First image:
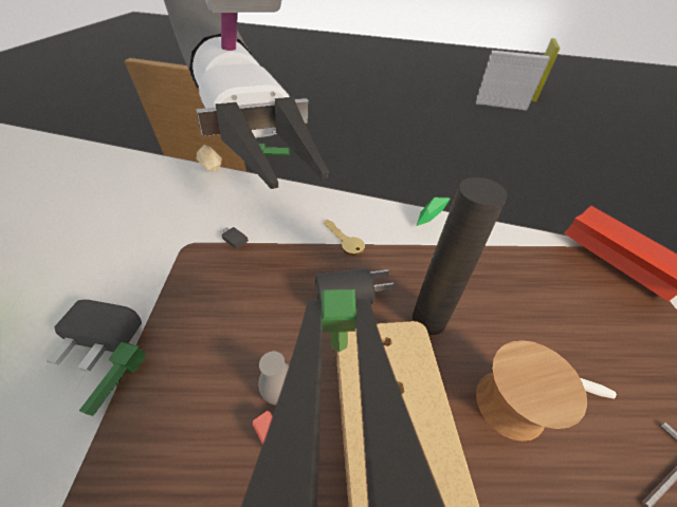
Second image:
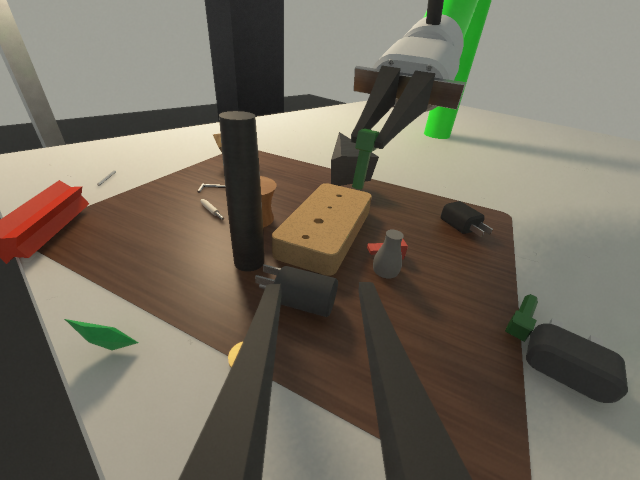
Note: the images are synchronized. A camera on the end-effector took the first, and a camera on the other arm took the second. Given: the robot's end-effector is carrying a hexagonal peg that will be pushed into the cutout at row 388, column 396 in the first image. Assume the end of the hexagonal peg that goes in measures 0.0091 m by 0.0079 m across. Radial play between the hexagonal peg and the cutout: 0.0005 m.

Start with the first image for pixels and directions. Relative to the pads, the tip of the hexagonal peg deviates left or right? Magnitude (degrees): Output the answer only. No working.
0°

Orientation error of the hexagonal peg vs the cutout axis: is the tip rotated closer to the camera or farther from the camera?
Farther

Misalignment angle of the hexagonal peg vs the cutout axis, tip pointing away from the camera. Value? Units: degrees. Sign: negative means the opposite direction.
7
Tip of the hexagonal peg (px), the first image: (339, 343)
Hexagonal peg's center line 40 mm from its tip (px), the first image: (338, 306)
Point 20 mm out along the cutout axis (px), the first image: (401, 374)
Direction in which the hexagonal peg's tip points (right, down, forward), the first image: [0.01, 0.58, 0.82]
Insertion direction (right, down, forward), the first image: [-0.01, 0.68, 0.74]
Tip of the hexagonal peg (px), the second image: (357, 187)
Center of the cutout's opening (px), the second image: (318, 221)
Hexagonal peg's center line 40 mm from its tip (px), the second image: (368, 134)
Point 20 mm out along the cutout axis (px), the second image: (320, 201)
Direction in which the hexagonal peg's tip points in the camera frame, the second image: [-0.15, 0.87, 0.48]
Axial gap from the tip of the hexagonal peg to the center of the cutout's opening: 44 mm
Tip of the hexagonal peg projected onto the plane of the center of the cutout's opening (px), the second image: (350, 234)
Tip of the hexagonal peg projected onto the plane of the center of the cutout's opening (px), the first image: (338, 379)
